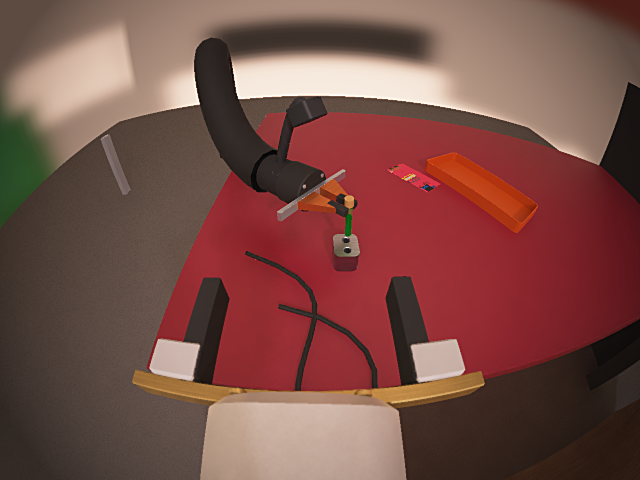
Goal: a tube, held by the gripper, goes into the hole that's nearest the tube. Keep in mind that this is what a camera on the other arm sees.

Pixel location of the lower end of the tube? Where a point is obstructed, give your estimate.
(347, 234)
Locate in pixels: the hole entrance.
(346, 240)
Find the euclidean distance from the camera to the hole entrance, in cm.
34.6 cm
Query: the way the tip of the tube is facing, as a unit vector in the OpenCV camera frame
[0.05, 0.67, 0.74]
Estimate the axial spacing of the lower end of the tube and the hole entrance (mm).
9.9
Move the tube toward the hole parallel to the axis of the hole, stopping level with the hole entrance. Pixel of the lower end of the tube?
(347, 240)
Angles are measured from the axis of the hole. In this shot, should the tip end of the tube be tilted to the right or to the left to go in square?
It should be tilted to the left.
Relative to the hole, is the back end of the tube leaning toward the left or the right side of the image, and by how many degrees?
Toward the left side, 3 degrees
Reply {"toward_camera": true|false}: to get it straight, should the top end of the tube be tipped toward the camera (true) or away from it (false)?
{"toward_camera": false}
